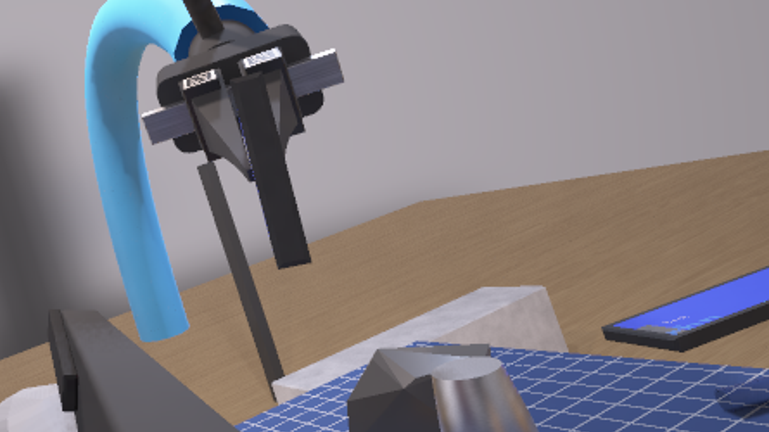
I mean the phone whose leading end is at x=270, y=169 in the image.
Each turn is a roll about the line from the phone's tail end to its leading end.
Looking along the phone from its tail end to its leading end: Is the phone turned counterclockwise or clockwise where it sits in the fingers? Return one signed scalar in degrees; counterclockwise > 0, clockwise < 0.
4
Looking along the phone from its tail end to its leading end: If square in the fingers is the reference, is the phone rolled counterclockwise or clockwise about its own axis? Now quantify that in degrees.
Counterclockwise, 4°
